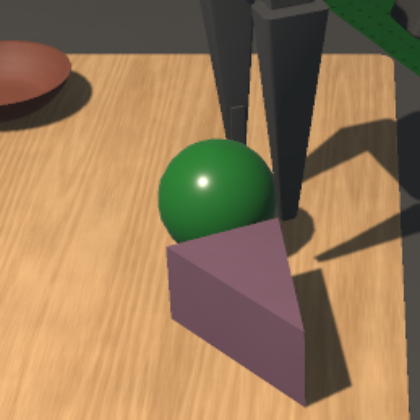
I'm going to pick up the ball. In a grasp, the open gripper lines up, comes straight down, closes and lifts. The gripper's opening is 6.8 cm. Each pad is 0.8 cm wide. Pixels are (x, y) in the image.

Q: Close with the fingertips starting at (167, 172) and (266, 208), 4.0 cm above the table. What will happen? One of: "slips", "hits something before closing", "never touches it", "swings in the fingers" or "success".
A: success
